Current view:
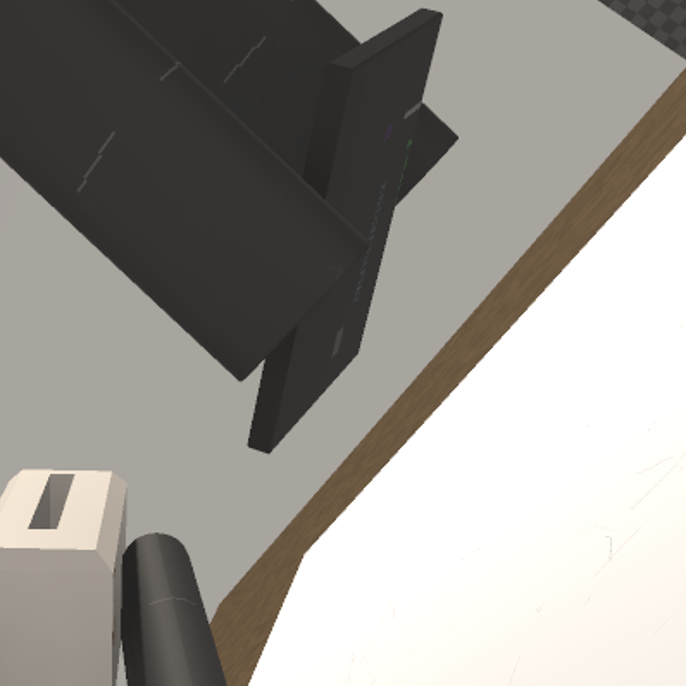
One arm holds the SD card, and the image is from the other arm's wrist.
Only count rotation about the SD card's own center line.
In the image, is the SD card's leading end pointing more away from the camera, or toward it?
away
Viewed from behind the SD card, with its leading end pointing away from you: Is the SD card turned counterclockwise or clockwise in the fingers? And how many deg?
3° clockwise
